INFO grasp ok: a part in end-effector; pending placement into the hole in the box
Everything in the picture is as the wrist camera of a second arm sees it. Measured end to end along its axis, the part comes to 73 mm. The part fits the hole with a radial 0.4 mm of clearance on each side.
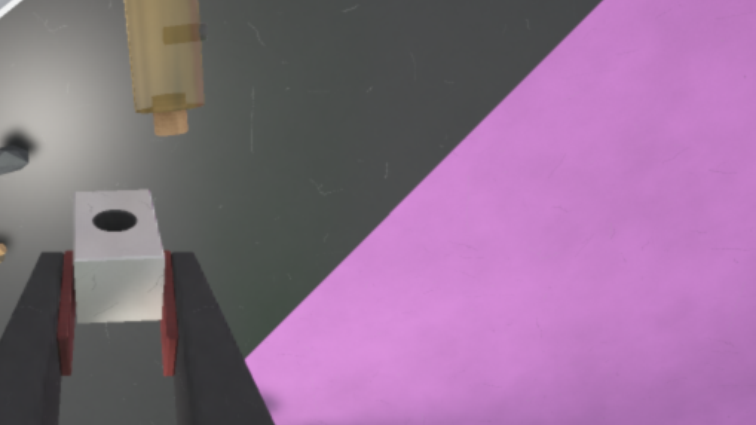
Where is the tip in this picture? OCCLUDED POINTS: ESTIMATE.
(171, 133)
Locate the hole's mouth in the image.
(114, 220)
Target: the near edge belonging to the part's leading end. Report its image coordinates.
(171, 135)
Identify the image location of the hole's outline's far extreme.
(115, 210)
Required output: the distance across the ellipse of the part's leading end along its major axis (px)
33
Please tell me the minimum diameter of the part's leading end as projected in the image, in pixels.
5
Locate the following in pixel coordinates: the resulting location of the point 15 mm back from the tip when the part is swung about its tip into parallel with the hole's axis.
(174, 69)
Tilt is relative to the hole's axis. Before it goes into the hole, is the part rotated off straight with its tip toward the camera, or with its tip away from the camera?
It's rotated with its tip toward the camera.
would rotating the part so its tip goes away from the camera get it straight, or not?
yes
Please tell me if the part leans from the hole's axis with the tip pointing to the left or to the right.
Right
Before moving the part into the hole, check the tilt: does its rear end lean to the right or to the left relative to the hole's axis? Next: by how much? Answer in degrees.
7 degrees left
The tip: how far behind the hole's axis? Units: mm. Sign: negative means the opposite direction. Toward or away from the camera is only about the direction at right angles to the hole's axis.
27
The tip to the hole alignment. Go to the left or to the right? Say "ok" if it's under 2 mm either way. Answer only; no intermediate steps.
Left
